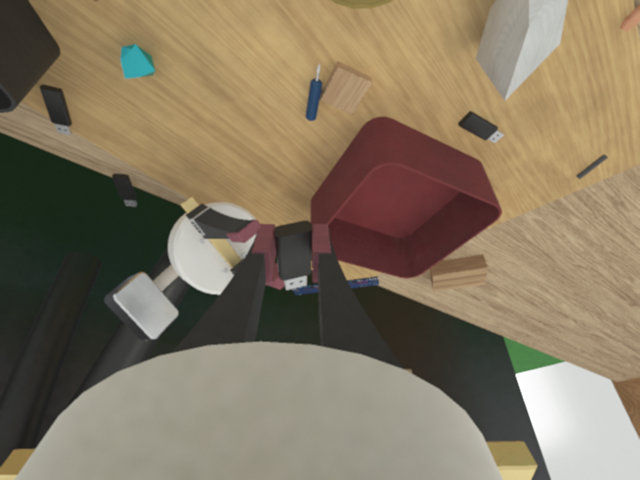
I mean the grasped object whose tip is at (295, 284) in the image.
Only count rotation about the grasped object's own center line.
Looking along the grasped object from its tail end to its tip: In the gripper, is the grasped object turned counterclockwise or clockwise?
counterclockwise
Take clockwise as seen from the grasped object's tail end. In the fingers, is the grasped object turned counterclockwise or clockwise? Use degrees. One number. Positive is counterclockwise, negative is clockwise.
16
